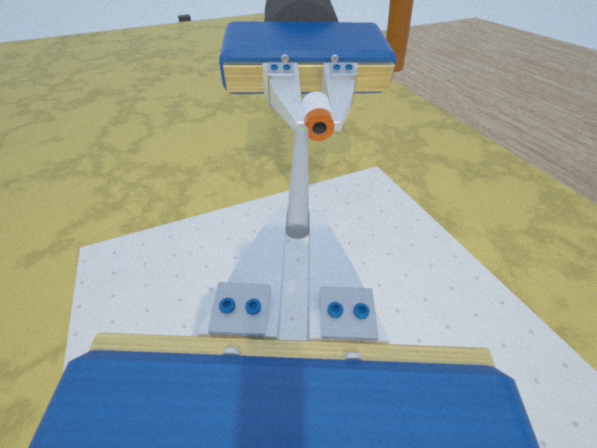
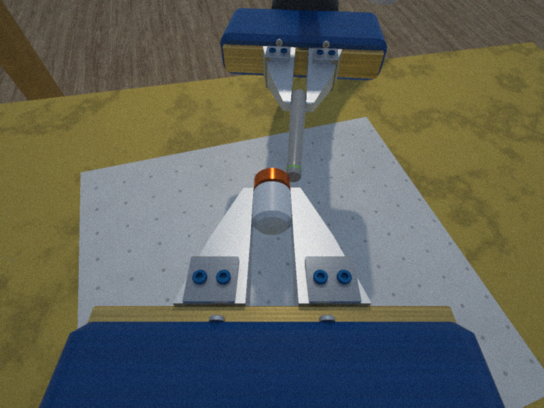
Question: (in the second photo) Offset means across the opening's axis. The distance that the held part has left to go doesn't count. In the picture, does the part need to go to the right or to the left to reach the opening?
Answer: It needs to go to the left.
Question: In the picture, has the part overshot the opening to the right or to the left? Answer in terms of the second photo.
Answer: It has overshot to the right.
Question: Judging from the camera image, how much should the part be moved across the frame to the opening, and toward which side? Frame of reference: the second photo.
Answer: 10.4 mm toward the left
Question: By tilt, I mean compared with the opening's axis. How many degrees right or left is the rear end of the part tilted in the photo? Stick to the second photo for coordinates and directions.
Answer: 5° right.
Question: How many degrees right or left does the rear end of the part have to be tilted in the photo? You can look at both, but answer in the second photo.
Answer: 5° left.
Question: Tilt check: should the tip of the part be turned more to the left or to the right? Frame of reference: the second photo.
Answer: right
